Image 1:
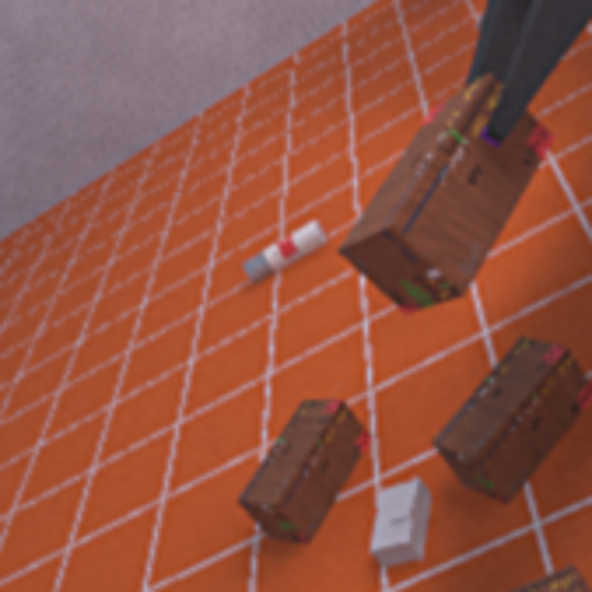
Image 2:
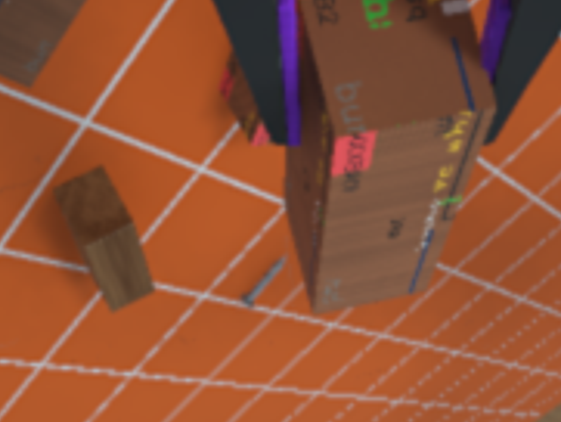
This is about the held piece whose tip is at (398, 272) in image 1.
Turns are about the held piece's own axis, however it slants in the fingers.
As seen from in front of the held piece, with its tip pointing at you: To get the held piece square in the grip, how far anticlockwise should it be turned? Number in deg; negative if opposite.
14.6
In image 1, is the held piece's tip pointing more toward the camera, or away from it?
Toward
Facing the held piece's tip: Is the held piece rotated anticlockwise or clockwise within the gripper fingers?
Clockwise
